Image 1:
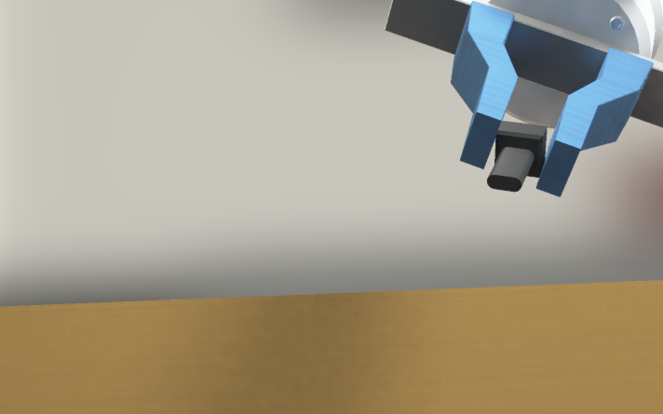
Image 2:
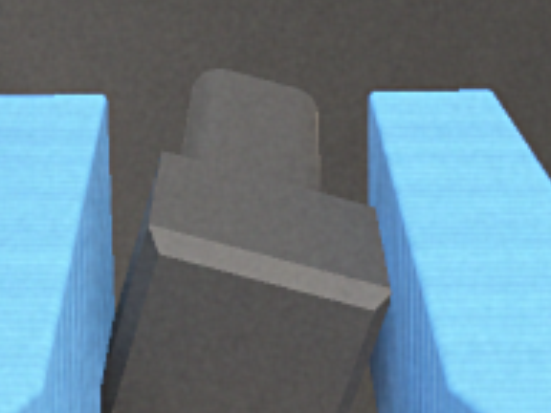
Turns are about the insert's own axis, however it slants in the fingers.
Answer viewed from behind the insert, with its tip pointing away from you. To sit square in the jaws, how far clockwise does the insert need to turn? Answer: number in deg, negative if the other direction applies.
-16

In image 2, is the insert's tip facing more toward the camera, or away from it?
Away

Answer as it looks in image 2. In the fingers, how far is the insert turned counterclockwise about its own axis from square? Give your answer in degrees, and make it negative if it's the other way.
-16

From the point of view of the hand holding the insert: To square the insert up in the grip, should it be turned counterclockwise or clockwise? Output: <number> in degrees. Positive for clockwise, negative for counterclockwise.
-16
